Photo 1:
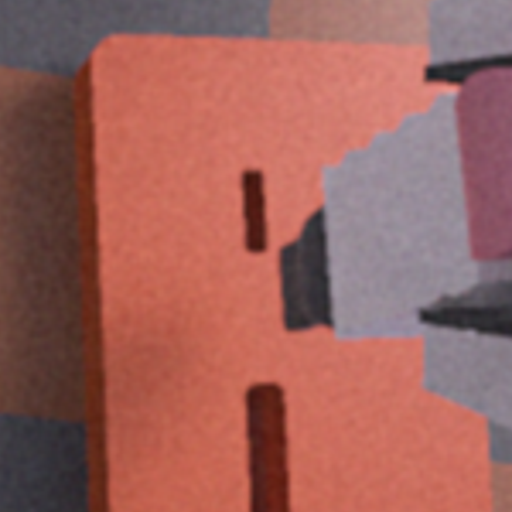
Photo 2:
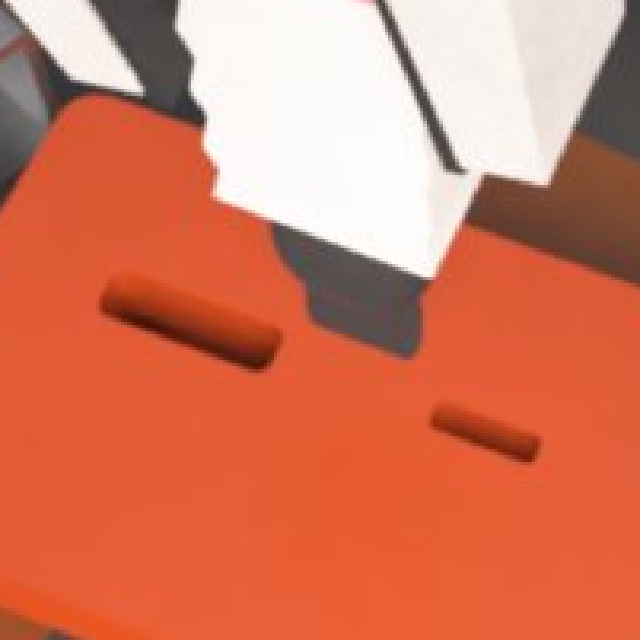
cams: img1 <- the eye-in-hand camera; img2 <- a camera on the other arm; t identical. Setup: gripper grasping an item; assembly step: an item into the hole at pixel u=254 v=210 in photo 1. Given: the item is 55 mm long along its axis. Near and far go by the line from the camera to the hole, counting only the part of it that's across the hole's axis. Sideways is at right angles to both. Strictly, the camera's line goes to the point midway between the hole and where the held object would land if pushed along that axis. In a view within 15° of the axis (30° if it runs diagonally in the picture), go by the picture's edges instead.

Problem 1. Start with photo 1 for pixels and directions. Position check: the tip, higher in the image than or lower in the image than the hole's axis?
Lower
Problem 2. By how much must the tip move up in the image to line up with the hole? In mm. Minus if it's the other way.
9
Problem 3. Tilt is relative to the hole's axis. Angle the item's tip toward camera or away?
away
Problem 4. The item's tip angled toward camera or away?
toward
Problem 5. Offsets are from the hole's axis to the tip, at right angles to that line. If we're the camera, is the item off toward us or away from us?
toward us
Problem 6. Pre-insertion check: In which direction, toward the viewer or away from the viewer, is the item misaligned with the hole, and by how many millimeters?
Toward the viewer, 4 mm
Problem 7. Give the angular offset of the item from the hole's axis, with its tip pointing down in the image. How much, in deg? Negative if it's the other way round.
1
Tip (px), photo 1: (290, 289)
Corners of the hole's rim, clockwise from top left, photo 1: (240, 168), (263, 168), (269, 253), (245, 253)
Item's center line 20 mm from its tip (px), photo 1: (378, 250)
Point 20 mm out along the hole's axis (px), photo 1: (328, 169)
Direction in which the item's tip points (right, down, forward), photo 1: [-0.23, 0.26, 0.94]
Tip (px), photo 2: (366, 330)
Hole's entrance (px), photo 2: (485, 432)
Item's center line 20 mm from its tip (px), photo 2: (350, 174)
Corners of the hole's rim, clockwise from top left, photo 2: (439, 398), (545, 438), (532, 466), (425, 426)
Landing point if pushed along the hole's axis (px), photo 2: (373, 389)
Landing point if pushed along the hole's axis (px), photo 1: (259, 302)
